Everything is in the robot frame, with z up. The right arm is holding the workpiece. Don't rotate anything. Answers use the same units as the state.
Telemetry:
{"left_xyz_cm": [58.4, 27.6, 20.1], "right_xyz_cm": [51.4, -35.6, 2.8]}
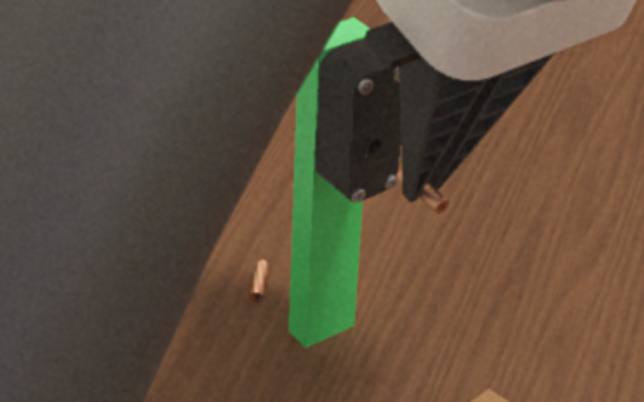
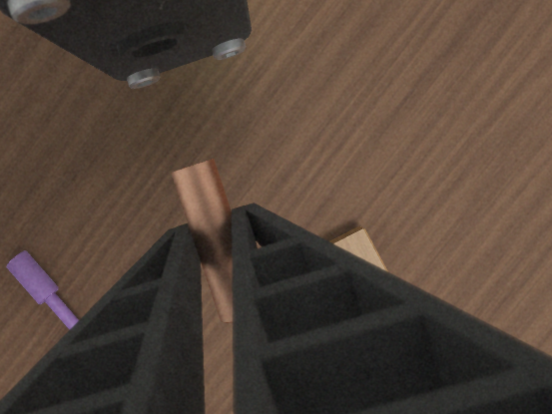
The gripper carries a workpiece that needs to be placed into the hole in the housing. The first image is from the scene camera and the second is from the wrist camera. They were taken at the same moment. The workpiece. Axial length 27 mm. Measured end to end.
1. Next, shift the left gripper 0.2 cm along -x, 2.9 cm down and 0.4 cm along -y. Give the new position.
[58.2, 27.2, 17.2]
